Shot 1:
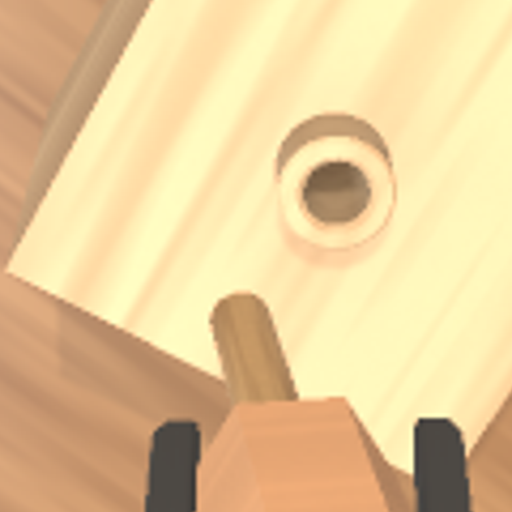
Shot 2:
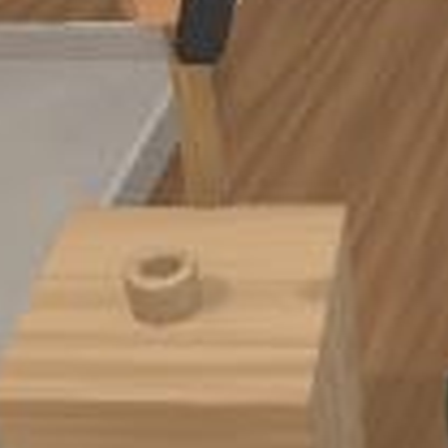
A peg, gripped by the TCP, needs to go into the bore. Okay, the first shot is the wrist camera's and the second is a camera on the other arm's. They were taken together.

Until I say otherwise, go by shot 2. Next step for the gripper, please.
Tilt the peg's tail end 7.5 degrees closer to the camera, pivoting on its tip. Move the peg 7.8 mm left and 7.0 mm farther from the camera. Then slide it straight in.

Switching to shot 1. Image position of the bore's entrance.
(337, 195)

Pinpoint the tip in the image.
(239, 318)

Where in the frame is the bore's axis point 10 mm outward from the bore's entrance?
(343, 236)

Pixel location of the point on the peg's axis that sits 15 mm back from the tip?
(265, 403)

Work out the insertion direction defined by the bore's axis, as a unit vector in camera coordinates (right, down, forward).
[-0.03, -0.44, 0.90]

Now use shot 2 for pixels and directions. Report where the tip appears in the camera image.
(207, 202)

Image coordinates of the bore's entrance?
(159, 264)

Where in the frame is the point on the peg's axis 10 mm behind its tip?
(198, 132)

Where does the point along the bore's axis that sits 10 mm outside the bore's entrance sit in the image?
(149, 204)

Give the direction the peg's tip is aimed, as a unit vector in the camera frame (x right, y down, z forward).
[0.13, 0.85, 0.52]

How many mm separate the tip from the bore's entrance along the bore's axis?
13.1 mm

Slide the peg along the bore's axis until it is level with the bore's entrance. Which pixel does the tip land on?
(219, 283)

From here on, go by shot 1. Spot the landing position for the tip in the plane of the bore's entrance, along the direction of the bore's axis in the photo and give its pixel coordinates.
(238, 260)

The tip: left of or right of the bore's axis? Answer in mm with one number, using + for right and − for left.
-9.1

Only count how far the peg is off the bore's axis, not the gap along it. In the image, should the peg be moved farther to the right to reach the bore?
Yes
